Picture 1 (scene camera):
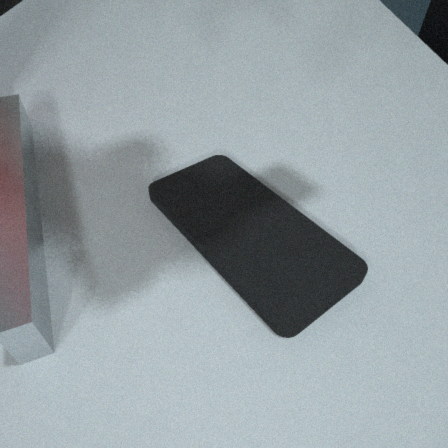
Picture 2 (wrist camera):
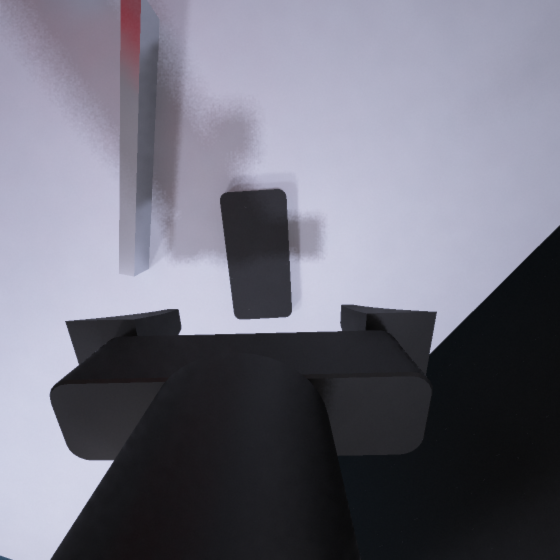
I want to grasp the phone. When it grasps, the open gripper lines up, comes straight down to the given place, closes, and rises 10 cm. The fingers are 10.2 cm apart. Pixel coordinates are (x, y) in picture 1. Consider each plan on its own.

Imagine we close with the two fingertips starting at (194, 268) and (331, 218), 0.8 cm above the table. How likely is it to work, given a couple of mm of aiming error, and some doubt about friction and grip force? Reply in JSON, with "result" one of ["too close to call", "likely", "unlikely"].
{"result": "too close to call"}

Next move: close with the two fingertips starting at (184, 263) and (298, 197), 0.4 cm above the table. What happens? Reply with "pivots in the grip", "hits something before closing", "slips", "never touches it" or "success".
success

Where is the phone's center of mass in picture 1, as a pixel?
(246, 227)

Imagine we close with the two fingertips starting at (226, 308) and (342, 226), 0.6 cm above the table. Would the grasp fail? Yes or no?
No

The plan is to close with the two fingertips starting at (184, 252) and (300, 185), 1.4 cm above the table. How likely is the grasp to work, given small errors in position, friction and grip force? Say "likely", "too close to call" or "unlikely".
unlikely

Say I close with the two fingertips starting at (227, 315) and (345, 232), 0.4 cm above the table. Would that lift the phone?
Yes.

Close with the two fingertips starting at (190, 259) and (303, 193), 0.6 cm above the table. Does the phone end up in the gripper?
Yes

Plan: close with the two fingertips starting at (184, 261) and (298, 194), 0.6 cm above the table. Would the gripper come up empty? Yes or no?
No

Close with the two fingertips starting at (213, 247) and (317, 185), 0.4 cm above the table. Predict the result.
A finger hits the phone on the way in.

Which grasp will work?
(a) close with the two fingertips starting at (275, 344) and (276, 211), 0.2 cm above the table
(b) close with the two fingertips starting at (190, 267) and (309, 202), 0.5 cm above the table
(b)
